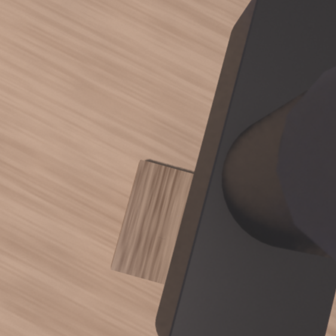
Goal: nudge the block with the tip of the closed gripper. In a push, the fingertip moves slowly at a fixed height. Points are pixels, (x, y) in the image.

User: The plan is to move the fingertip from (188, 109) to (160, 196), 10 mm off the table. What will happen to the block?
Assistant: It slides along with almost no turn.
